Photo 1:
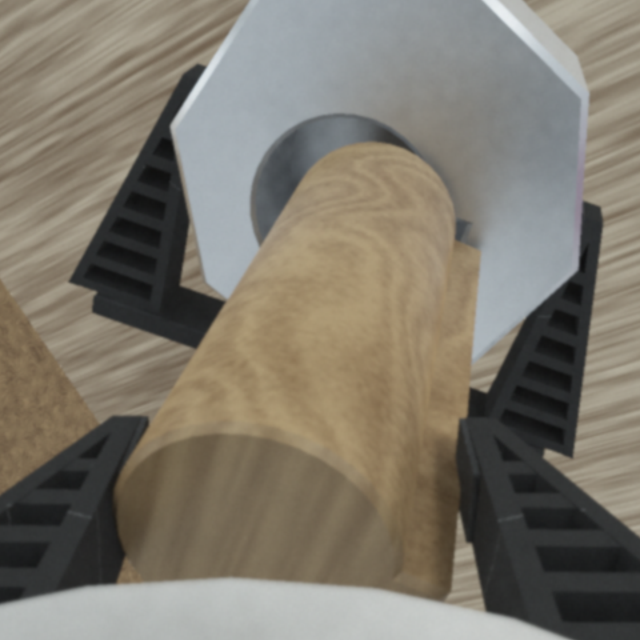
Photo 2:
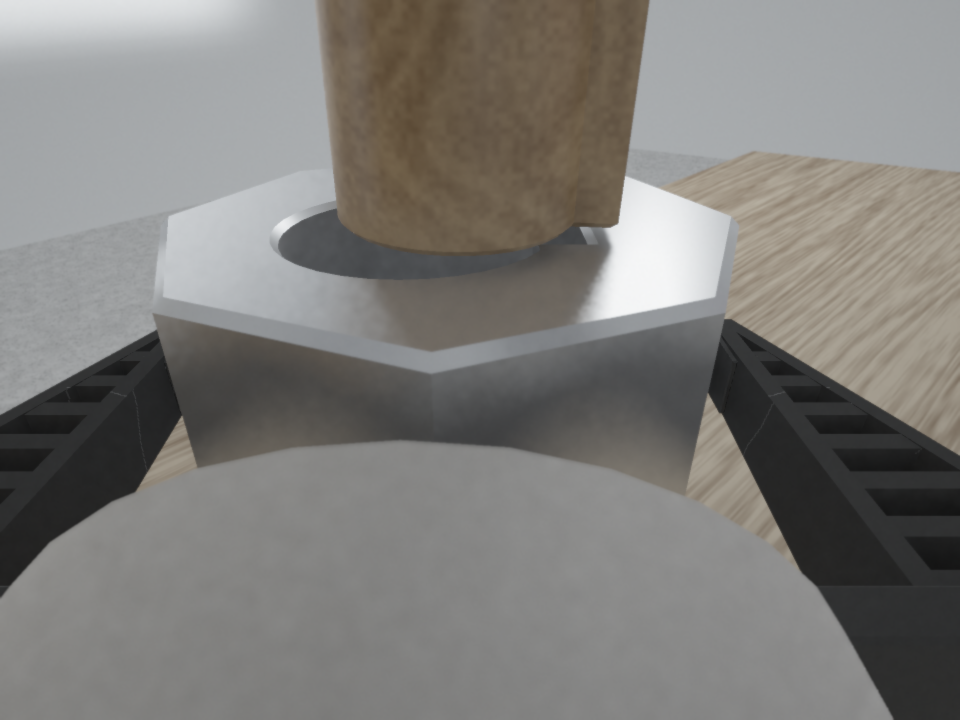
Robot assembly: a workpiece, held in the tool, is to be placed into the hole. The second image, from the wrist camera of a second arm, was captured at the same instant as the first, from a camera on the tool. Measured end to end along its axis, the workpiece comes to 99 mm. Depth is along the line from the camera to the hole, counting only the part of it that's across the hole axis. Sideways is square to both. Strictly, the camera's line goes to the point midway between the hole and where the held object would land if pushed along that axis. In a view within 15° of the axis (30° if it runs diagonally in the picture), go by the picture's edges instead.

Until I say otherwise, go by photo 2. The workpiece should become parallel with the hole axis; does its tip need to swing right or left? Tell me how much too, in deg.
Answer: Right, 0.7°

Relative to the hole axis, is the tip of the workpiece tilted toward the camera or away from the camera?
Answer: Away

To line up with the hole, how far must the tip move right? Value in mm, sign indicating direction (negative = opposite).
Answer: -6.5

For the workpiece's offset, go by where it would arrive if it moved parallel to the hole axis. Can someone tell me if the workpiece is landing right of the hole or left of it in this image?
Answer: It's landing right of it.

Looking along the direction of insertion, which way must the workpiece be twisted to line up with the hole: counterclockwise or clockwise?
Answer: counterclockwise

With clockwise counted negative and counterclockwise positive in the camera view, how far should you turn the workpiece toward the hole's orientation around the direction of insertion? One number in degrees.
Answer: +4.0°
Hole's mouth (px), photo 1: [343, 216]
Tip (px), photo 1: [372, 225]
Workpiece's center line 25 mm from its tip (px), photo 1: [353, 276]
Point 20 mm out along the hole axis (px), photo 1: [325, 250]
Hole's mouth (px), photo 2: [413, 226]
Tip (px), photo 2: [457, 214]
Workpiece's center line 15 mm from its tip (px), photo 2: [457, 104]
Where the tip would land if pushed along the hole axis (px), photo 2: [457, 225]
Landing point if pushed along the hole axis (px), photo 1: [373, 222]

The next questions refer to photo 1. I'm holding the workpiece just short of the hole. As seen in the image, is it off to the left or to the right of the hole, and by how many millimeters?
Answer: To the right, 6.3 mm

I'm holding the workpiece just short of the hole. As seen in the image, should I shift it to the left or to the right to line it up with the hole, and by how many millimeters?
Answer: To the left, 6.3 mm
